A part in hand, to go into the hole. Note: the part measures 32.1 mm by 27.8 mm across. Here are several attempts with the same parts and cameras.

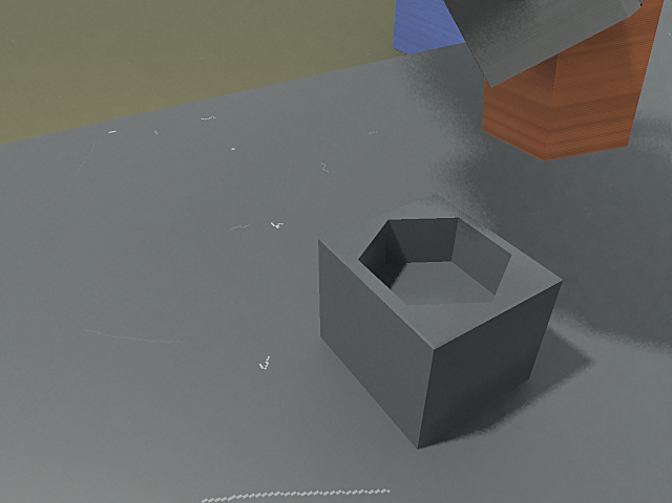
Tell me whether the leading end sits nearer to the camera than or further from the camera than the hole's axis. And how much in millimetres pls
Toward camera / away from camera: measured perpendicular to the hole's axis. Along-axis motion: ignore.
23.0 mm further

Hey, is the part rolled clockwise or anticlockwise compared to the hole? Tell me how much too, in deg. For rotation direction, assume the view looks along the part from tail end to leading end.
2 degrees anticlockwise

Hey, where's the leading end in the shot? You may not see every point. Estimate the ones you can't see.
x=558, y=117

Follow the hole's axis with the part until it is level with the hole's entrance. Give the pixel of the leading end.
x=531, y=215

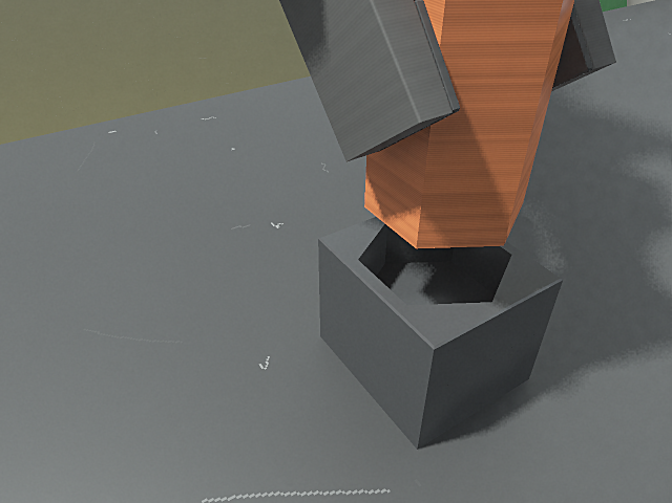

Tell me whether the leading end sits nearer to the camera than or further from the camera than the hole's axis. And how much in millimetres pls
0.2 mm nearer

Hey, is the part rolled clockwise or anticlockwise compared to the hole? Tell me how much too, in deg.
0 degrees

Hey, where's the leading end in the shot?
x=444, y=204

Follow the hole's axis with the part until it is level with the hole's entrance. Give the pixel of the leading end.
x=436, y=257
